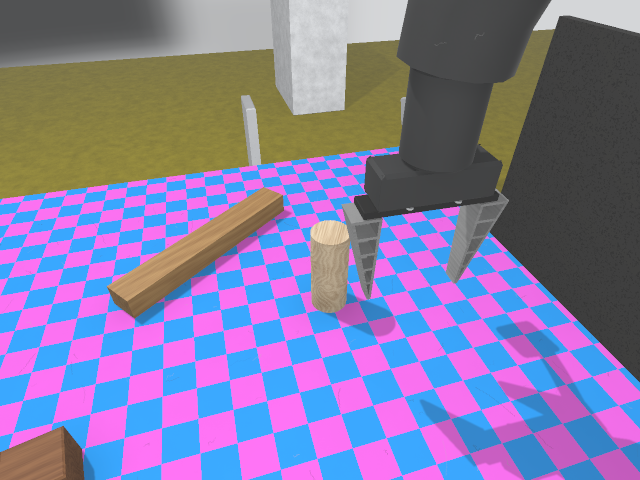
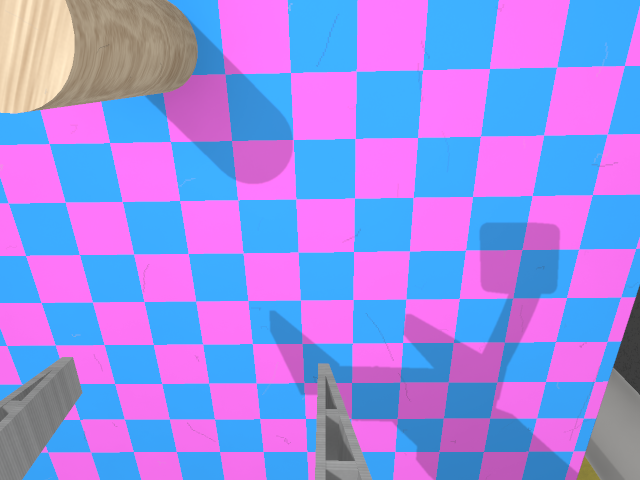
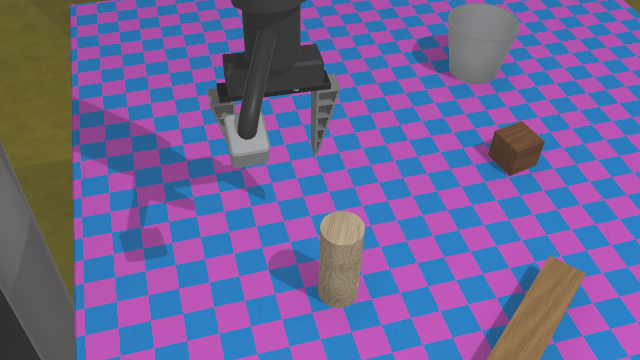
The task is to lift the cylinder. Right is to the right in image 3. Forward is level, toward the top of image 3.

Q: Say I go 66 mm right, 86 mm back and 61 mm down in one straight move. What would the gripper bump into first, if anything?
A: Nothing
